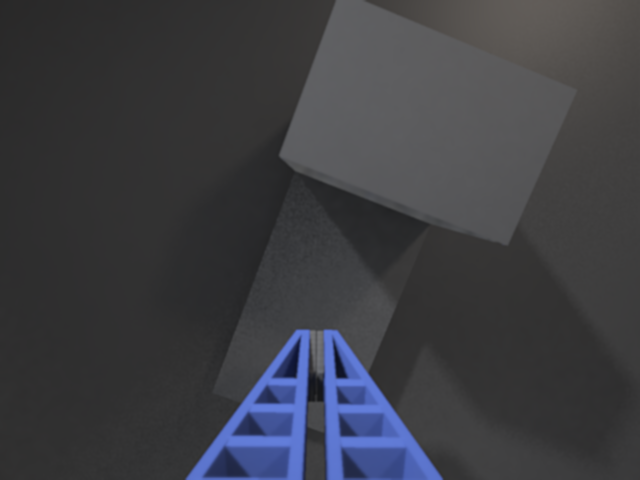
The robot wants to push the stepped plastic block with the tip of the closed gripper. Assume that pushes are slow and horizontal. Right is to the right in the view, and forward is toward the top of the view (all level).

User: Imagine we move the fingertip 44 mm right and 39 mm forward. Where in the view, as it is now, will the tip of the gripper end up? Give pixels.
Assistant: [484, 199]

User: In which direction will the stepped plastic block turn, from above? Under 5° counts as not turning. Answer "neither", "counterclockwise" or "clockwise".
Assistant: counterclockwise

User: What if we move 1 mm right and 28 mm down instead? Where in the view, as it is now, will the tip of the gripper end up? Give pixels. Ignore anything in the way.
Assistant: [318, 312]

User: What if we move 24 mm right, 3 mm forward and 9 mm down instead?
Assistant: [397, 321]
